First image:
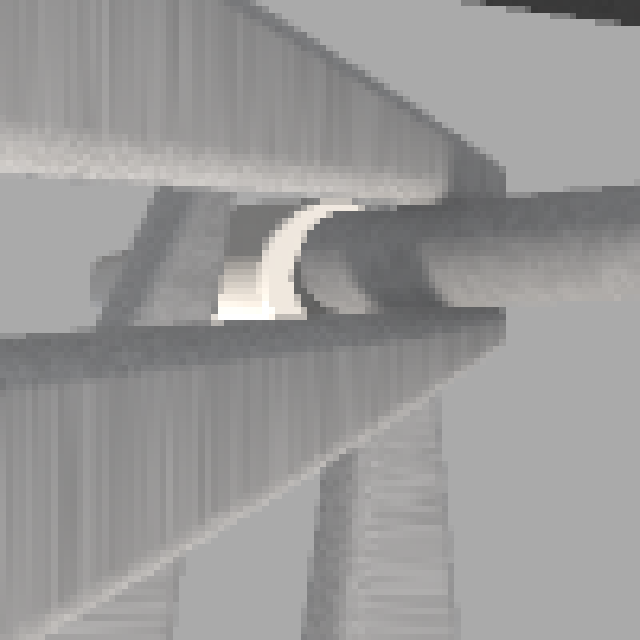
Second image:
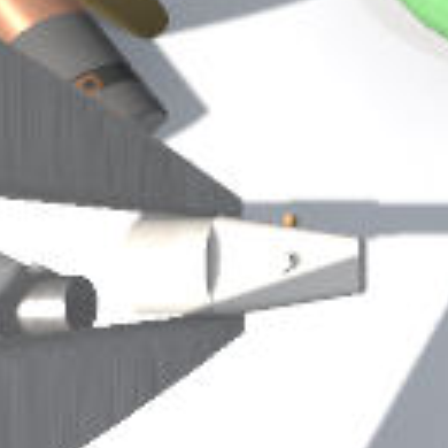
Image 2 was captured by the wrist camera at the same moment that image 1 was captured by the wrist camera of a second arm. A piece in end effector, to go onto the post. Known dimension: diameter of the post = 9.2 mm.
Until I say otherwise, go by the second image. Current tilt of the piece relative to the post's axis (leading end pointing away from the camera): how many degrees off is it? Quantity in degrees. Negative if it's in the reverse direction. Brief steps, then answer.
Leading end at [144, 266]
30 mm back along its center line: [340, 265]
If it were straight, that would be at [339, 264]
The difference has a component of 0.9 px farther from the camera
At about 1.83 px/mm, that's 0.9 / 1.83 = 0.5 mm
Its back end leans asin(0.5 / 30) = 1° that way, so its leading end points closer to the camera
So: -1
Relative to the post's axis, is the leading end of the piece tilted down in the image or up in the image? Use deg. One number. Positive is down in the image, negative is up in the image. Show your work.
Leading end at [144, 266]
30 mm back along its center line: [340, 265]
If it were straight, that would be at [339, 264]
The difference has a component of 0.5 px down in the image
At about 6.24 px/mm, that's 0.5 / 6.24 = 0.1 mm
Its back end leans asin(0.1 / 30) = 0° that way
So: 0
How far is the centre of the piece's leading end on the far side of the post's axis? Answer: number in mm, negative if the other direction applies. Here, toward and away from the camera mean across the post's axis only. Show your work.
The second image: leading end at [144, 266], post at [81, 305]
The first image: leading end at [340, 278], post at [347, 262]
Let g be the gap along the axis, d the offset away from the second image's camera, and s the offset downward in the second image
s ≈ -6.0 mm
In the second image it looks 8.2 mm out along the axis: 0.87 g + 0.49 d + 0.01 s = 8.2
In the first image it looks 1.5 mm across the axis (down is positive): -0.97 d - 0.23 s = 1.5
Solving: g = 9.6 mm, d = -0.1 mm
So: -0.1
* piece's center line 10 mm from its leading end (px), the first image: [274, 280]
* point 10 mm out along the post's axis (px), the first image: [277, 267]
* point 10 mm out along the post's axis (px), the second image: [147, 304]
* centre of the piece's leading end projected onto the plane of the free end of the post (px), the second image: [80, 267]
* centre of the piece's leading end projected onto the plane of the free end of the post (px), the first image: [406, 273]
